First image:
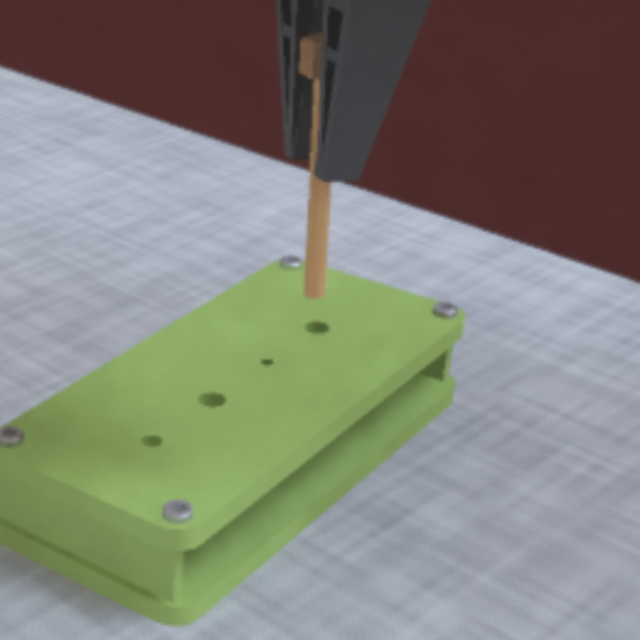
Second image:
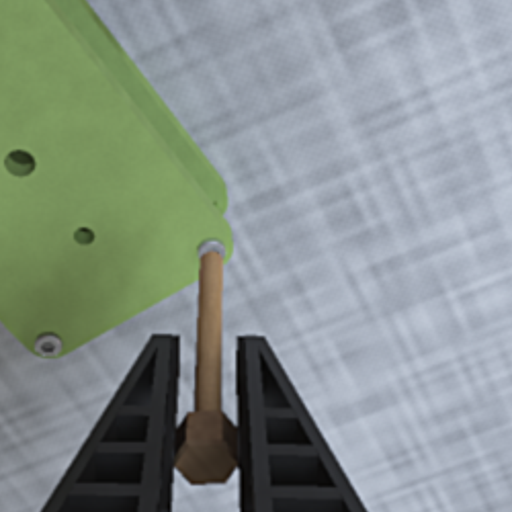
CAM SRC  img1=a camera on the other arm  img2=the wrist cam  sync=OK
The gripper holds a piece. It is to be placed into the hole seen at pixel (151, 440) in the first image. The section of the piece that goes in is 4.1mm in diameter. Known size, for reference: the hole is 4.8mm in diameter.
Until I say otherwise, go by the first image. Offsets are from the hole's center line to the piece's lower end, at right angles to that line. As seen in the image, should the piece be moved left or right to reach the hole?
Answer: Left

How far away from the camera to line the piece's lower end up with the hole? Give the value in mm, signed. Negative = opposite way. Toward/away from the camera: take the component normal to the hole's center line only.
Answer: 15.3

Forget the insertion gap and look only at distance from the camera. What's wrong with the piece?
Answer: Too close to the camera.

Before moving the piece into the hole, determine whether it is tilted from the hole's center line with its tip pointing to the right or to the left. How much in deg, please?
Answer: 1 degree right
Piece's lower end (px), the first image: (314, 296)
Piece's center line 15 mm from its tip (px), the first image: (318, 221)
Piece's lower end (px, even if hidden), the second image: (211, 259)
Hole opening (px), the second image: (84, 236)
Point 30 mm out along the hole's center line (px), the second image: (74, 319)
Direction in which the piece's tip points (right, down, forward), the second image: [0.01, -0.49, 0.87]
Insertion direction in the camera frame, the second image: [-0.05, -0.50, 0.87]
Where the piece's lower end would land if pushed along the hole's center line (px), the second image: (201, 141)
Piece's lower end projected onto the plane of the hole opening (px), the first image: (298, 485)

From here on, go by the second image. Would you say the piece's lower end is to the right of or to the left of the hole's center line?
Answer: Right

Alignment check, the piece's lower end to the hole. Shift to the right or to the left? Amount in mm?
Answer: 25.2 mm left
